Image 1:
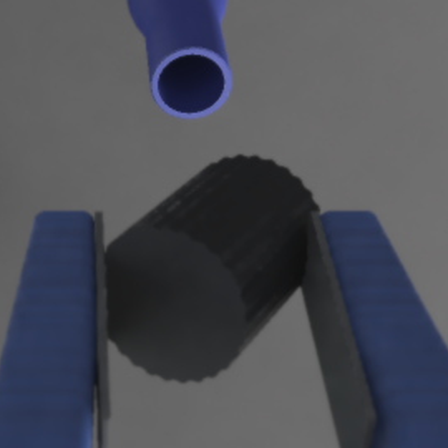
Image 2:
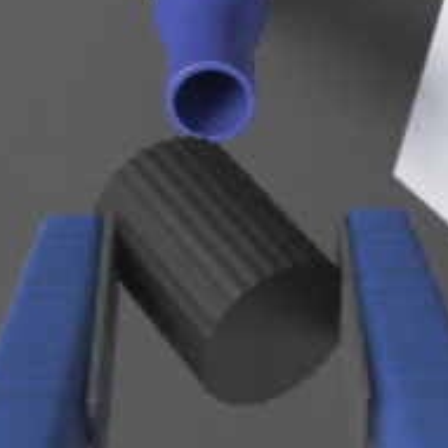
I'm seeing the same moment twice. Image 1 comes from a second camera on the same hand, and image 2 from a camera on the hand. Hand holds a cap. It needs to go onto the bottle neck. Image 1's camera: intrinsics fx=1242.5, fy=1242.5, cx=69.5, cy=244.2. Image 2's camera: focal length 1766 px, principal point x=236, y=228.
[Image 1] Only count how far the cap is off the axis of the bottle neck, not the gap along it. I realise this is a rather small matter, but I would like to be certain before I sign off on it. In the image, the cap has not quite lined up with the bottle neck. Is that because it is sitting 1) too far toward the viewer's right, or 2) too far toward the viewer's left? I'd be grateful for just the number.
1
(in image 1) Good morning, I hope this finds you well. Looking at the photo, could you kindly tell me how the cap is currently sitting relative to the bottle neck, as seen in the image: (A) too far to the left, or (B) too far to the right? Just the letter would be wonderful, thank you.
B
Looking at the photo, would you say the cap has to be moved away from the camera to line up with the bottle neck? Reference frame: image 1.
No
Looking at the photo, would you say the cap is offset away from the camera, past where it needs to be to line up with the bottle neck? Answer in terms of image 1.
Yes
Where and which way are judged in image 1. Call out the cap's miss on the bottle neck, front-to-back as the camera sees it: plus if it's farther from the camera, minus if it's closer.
+3.3 mm
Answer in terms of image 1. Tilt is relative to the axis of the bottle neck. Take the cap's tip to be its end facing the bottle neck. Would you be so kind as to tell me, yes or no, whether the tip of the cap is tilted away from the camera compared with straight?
Yes
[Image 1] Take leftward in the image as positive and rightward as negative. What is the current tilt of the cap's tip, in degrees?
-26°
